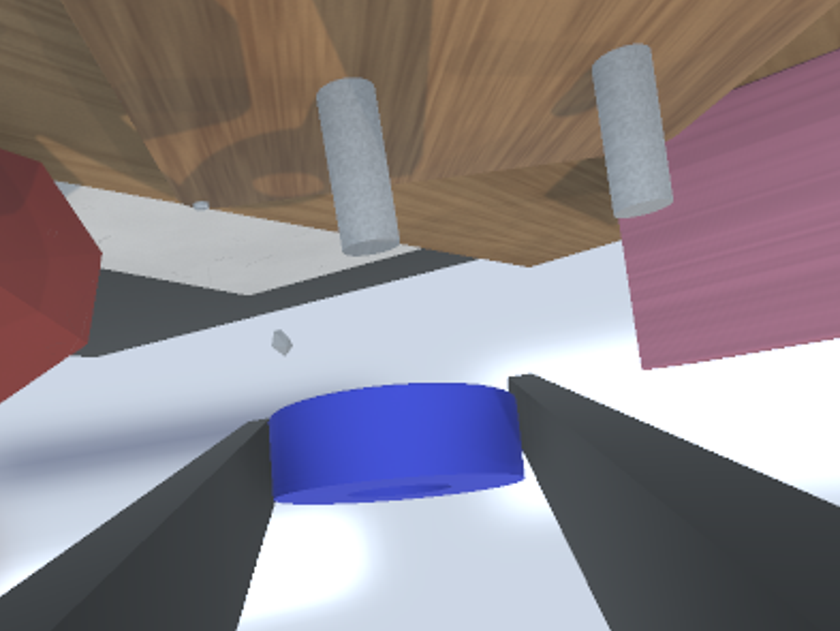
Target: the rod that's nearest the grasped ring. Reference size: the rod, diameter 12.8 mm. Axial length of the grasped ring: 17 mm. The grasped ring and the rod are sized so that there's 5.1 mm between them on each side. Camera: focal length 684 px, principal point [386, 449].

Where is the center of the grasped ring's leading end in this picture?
[392, 413]

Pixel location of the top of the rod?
[371, 247]

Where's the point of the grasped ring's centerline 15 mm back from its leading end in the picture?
[398, 480]

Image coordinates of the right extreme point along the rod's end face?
[400, 242]

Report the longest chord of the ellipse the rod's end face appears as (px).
58 px

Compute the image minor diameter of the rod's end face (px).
15 px

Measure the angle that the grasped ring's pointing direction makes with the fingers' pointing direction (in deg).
64°

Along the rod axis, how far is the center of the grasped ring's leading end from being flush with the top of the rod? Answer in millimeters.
36 mm

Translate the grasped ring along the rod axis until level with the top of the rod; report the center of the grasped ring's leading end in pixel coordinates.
[364, 250]

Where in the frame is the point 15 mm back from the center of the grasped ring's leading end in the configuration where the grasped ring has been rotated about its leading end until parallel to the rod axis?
[403, 479]

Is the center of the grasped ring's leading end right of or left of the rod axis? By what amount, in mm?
left, 1 mm

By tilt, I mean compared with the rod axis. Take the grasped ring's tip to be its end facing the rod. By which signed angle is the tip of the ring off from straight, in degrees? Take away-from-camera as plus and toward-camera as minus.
+11°

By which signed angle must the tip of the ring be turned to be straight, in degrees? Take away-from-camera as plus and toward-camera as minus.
-11°

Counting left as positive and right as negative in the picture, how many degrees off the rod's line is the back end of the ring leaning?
4°
